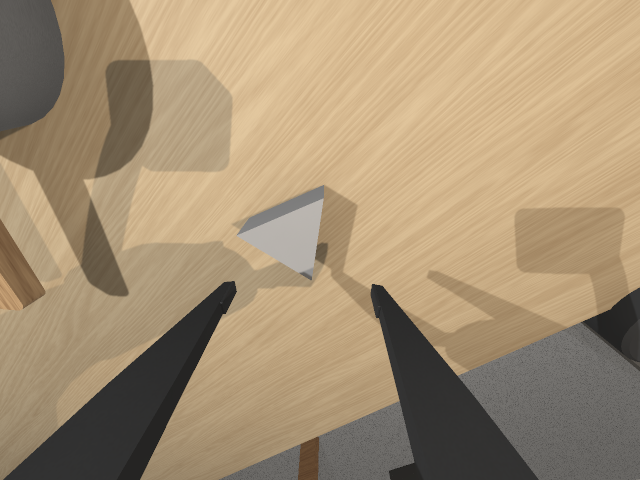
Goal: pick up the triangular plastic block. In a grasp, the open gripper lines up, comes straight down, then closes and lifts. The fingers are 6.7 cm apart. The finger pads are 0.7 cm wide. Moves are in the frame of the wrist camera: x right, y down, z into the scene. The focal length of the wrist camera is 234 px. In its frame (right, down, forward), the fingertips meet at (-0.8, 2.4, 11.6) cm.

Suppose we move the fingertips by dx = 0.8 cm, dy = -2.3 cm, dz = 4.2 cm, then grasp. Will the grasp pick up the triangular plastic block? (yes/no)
no

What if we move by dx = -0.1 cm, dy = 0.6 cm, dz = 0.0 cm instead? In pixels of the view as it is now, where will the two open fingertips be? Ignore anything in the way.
(233, 298) and (368, 301)

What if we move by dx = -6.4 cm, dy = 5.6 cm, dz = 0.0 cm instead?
(108, 398) and (242, 403)
